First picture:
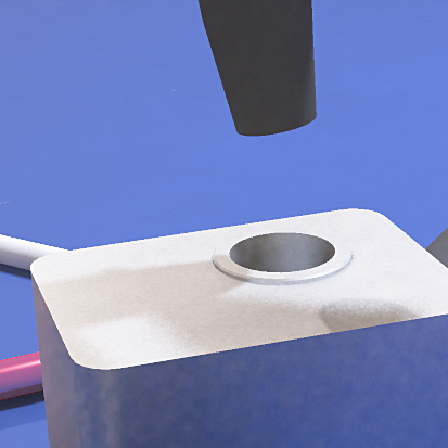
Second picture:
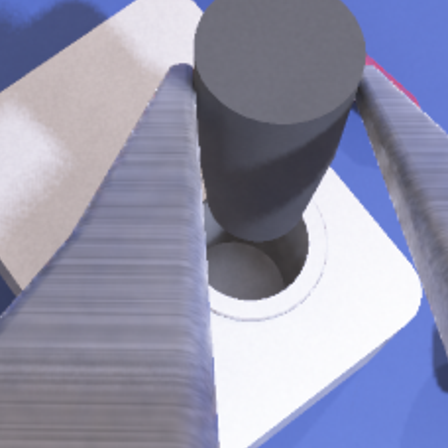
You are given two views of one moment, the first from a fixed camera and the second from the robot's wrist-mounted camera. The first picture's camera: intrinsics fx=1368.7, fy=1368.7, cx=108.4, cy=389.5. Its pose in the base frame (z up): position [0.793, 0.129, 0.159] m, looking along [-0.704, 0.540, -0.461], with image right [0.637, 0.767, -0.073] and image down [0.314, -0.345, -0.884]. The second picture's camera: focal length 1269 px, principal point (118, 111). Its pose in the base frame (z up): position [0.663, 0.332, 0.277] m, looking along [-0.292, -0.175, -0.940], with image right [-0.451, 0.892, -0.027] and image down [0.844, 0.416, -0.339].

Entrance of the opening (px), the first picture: (281, 251)
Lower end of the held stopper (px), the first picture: (276, 123)
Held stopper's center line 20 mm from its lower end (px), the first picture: (259, 23)
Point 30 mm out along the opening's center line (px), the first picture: (279, 112)
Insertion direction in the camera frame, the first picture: [0.07, 0.88, 0.46]
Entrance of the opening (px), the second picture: (248, 240)
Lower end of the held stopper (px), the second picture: (256, 195)
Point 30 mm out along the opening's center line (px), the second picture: (261, 195)
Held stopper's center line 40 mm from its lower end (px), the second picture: (276, 69)
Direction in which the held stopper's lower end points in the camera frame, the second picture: [0.03, 0.48, 0.88]
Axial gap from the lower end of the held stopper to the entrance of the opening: 27.9 mm
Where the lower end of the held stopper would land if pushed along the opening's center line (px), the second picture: (244, 237)
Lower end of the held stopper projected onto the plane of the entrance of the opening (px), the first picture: (278, 252)
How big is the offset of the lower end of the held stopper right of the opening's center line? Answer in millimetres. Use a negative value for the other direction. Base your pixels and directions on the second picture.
-0.6
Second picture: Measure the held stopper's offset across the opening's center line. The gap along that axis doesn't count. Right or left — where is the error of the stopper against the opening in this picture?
Left
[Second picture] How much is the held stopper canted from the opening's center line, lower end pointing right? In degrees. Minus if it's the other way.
0.2
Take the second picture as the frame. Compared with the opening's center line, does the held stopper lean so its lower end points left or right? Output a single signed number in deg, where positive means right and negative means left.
0.2
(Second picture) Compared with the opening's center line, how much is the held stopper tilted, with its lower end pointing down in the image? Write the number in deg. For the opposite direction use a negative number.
8.9
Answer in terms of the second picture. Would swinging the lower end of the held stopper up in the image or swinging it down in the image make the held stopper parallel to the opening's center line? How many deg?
Up, 8.9°
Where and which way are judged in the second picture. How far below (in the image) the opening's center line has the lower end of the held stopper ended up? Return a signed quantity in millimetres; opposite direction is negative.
-0.5
